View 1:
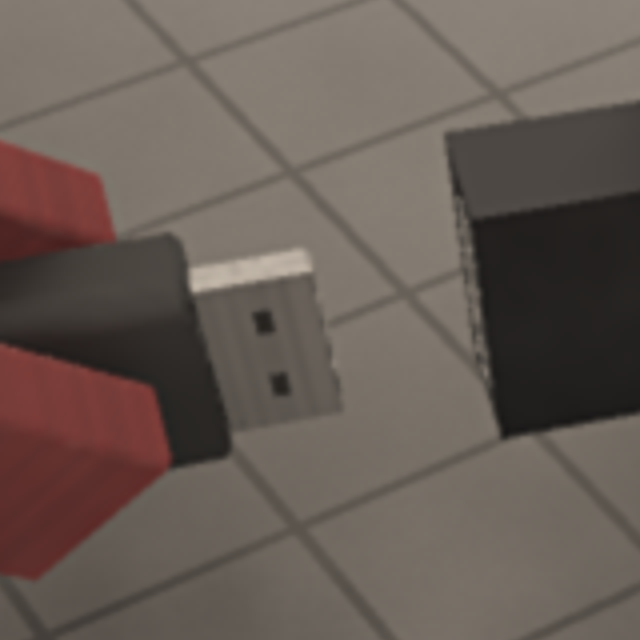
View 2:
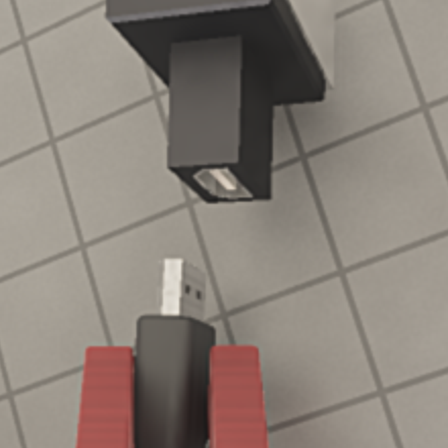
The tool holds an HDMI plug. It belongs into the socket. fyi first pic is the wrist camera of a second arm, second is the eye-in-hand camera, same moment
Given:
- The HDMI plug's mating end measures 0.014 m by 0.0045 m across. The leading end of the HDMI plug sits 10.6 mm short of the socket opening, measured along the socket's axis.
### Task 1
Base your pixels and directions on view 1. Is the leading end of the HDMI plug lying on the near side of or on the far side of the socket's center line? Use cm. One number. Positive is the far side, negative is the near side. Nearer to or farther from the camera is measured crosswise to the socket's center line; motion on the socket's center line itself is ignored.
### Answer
1.13
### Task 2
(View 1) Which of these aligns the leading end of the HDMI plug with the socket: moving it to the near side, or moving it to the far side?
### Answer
Near side
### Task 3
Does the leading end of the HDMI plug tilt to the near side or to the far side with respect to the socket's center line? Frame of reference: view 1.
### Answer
Near side
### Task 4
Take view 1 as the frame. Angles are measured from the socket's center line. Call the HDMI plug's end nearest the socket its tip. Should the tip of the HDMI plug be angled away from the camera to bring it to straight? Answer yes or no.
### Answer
yes
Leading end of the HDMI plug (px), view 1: (325, 324)
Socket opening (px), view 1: (473, 289)
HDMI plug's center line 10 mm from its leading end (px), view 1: (193, 348)
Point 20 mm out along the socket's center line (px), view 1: (196, 337)
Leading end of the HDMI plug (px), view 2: (181, 265)
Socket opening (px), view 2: (221, 184)
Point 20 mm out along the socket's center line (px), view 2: (217, 314)
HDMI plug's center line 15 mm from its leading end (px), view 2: (175, 359)
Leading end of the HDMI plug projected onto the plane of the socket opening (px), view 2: (183, 200)
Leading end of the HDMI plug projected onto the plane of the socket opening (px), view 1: (463, 300)
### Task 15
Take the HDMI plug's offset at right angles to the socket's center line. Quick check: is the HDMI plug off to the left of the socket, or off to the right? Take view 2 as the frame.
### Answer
It's off to the left.
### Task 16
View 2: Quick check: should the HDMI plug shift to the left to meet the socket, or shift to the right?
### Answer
It should shift to the right.
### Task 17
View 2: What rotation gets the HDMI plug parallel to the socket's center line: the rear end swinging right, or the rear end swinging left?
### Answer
Right
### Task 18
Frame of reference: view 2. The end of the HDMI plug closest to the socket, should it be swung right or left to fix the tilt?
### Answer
It should be swung left.
